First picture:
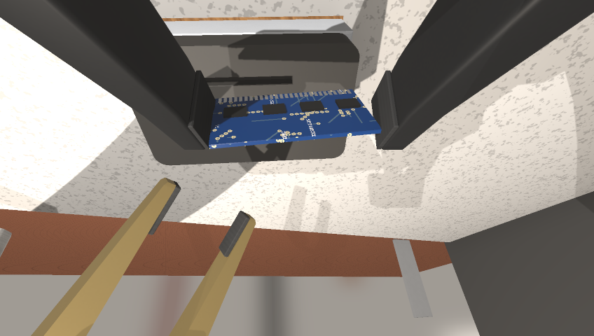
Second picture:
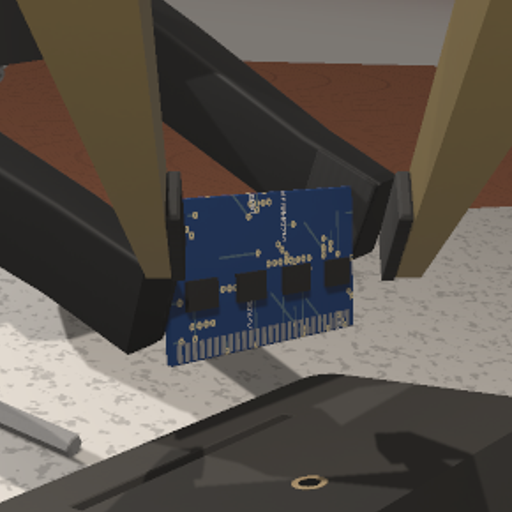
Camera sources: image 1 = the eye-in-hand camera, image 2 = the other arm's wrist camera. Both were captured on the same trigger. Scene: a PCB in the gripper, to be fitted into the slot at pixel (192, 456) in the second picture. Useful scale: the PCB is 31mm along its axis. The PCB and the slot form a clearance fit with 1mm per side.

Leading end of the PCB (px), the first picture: [285, 95]
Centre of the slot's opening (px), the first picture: [228, 81]
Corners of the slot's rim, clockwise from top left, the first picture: [161, 79], [292, 76], [292, 83], [164, 87]
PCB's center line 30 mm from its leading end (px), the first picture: [298, 137]
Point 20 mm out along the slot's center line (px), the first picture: [222, 101]
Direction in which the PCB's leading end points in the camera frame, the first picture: [-0.16, -0.66, 0.73]
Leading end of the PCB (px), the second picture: [268, 344]
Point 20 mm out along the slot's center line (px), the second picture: [180, 357]
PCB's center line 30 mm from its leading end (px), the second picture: [264, 198]
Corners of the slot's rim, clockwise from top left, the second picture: [69, 506], [282, 413], [294, 415], [82, 510]
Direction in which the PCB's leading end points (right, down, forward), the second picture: [0.03, 0.98, 0.19]
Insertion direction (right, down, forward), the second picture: [0.11, 0.97, 0.24]
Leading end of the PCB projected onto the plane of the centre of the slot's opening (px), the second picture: [275, 419]
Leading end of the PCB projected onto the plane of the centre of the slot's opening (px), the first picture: [284, 79]
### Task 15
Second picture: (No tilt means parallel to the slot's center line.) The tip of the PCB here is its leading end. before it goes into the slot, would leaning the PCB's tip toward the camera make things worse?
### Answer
yes
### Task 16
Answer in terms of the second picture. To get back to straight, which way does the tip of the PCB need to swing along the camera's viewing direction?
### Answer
Away from the camera
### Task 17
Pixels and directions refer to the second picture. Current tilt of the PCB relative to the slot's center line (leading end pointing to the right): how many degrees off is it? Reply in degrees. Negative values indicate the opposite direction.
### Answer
-4
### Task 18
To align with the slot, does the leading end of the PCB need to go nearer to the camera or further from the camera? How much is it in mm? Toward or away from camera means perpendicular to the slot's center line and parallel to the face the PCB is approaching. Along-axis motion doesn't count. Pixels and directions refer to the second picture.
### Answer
Nearer, 18.0 mm
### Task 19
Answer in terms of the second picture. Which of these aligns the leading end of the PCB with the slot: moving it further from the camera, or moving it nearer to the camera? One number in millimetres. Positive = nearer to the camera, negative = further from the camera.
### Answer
18.0
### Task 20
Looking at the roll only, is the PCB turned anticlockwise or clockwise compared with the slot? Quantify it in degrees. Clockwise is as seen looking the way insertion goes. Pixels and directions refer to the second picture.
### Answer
0 degrees
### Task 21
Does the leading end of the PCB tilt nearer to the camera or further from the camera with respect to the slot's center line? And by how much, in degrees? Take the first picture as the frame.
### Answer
0 degrees
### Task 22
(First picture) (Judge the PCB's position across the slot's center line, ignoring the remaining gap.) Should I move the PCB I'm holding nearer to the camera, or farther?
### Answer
I should move it farther.
